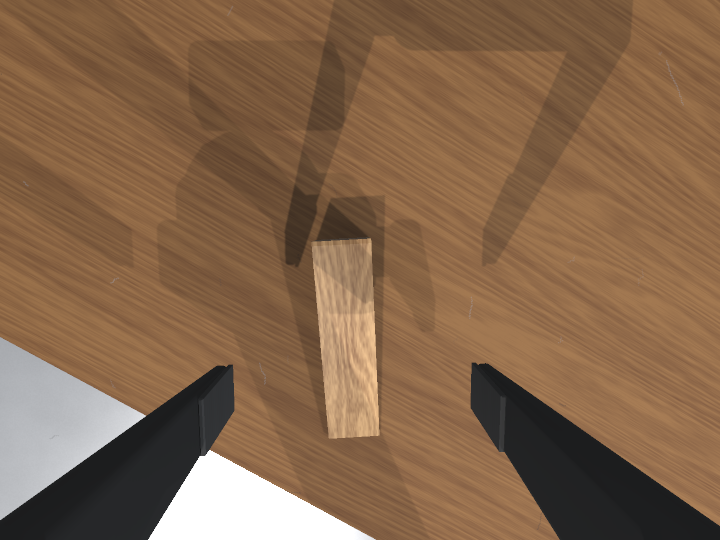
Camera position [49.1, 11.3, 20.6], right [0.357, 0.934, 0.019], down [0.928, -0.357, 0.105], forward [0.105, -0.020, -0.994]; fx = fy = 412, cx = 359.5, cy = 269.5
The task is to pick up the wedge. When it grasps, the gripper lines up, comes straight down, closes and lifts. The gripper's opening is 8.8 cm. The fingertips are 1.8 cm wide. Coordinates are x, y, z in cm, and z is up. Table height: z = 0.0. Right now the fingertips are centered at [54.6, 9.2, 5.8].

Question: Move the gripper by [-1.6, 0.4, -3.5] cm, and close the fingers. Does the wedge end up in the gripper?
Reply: No

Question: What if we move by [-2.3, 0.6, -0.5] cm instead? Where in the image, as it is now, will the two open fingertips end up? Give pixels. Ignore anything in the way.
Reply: [227, 321] and [461, 320]

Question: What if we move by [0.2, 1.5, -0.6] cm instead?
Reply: [275, 371] and [503, 369]

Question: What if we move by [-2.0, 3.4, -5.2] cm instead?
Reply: [313, 284] and [492, 283]

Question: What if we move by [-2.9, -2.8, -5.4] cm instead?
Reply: [189, 313] and [367, 311]
